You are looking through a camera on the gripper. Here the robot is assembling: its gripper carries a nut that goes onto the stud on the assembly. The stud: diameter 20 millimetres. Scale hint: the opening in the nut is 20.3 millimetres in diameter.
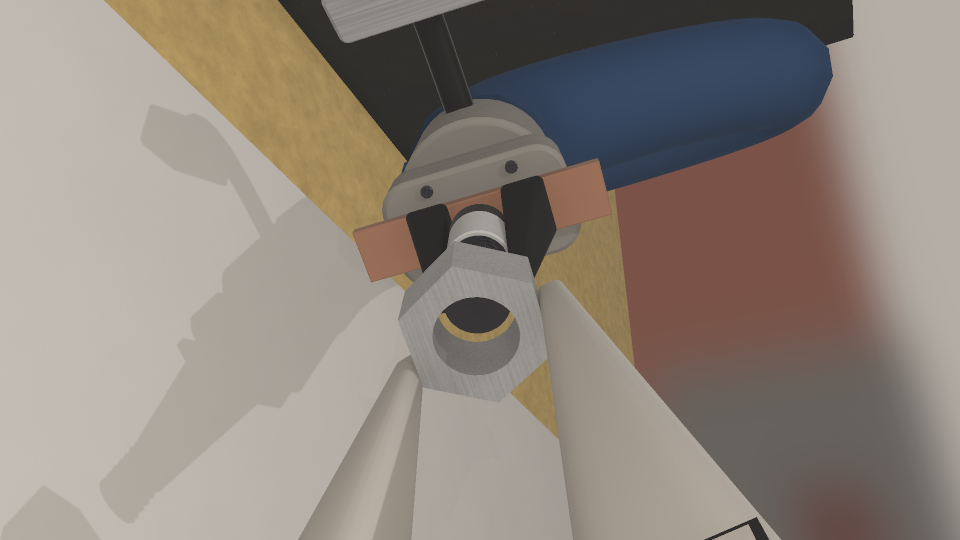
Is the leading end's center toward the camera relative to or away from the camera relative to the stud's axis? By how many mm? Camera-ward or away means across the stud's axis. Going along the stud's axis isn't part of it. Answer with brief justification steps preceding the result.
Leading end at (476, 306), stud at (477, 303)
Gap along the axis ≈ 17.6 mm
Pushed straight on, it lands at (477, 280)
Its miss has a component of 22.7 px toward the camera
Scale that way ≈ 3.32 px/mm
Offset = 22.7 / 3.32 = 6.8 mm
=> Toward, 6.8 mm
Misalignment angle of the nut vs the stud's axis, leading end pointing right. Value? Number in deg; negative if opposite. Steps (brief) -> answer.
Leading end at (476, 306)
10 mm back along its center line: (476, 323)
If it were straight, that would be at (475, 322)
The difference has a component of 0.5 px right
At about 4.15 px/mm, that's 0.5 / 4.15 = 0.1 mm
Its tail end leans asin(0.1 / 10) = 1° that way, so its leading end points left
=> -1
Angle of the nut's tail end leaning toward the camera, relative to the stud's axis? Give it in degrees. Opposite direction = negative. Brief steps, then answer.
If it were straight, the nut would be seen about 24° from end-on
It's seen about 25° from end-on
Its tail end leans 25 - 24 = 1° away from the camera, so its leading end points toward the camera
=> -1
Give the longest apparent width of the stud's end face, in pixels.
65 px
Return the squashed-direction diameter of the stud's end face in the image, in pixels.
59 px
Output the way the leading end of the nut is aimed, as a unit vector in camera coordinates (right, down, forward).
[0.00, -0.37, 0.93]
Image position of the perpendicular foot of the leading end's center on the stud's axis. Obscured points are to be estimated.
(476, 330)
